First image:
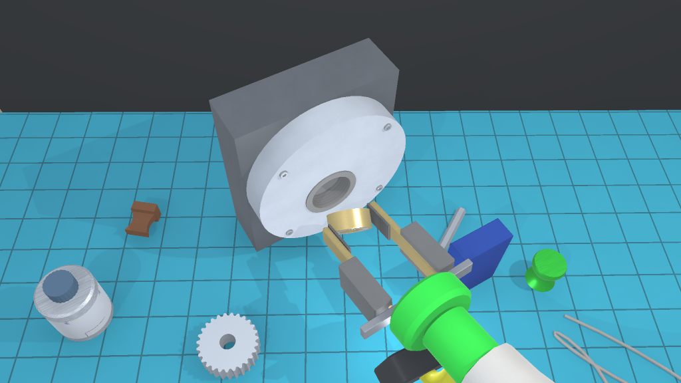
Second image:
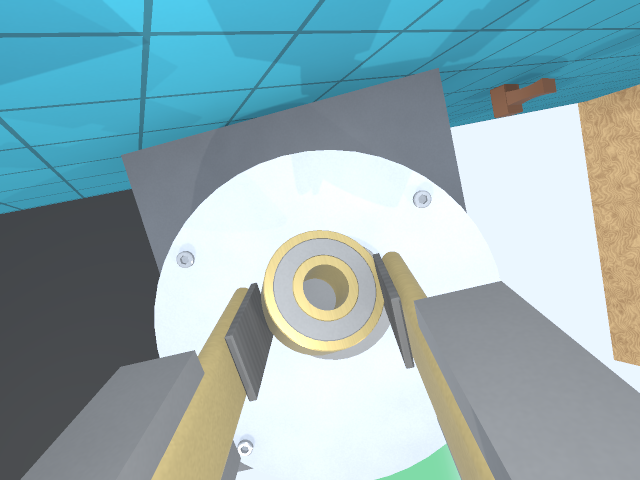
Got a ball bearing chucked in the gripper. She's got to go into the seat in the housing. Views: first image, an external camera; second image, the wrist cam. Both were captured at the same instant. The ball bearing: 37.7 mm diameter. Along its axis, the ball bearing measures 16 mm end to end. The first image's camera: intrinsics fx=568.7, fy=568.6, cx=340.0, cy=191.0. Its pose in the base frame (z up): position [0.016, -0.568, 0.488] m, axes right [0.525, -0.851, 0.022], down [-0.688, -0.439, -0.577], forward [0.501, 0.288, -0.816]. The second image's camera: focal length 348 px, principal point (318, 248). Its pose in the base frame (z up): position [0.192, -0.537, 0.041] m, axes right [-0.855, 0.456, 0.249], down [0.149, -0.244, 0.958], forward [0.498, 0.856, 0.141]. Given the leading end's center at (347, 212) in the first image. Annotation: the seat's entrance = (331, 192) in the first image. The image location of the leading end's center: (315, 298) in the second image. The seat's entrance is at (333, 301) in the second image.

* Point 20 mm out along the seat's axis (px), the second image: (334, 318)
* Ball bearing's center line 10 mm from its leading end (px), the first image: (349, 224)
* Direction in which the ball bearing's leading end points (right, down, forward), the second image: [-0.20, 0.35, 0.91]
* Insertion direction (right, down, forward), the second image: [0.02, -0.15, 0.99]
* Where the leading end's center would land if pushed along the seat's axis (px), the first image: (335, 196)
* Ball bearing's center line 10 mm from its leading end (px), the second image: (321, 291)
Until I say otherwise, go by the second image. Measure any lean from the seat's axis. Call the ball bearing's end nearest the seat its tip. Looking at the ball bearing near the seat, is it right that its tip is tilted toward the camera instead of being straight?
No
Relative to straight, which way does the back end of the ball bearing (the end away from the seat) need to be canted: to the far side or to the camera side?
Far side
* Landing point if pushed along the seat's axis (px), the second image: (317, 283)
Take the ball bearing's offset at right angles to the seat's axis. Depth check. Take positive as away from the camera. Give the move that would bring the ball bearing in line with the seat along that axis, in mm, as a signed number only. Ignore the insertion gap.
+7.2
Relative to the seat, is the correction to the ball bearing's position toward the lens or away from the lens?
Away from the lens
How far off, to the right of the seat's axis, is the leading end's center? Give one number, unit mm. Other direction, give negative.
-6.4
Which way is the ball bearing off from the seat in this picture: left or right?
left
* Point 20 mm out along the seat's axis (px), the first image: (343, 209)
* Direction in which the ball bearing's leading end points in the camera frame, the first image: [-0.15, -0.97, 0.18]
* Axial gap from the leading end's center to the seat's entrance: 20.3 mm
